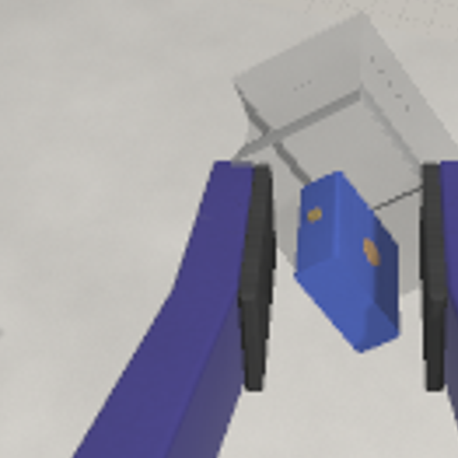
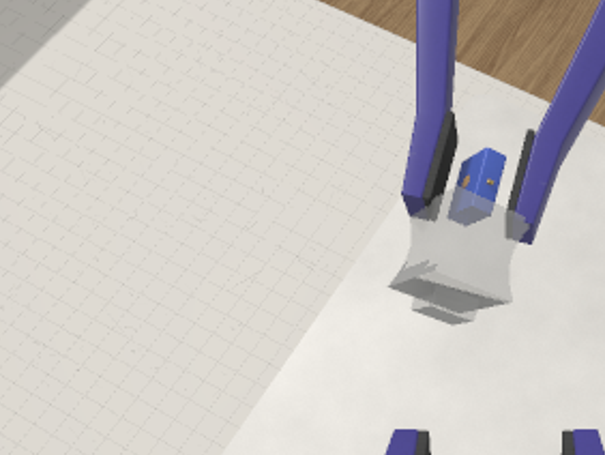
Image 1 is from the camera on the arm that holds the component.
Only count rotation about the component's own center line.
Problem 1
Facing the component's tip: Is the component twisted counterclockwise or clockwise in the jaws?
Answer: Clockwise
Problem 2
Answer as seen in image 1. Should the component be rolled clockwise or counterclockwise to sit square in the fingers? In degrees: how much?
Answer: Clockwise, 31°
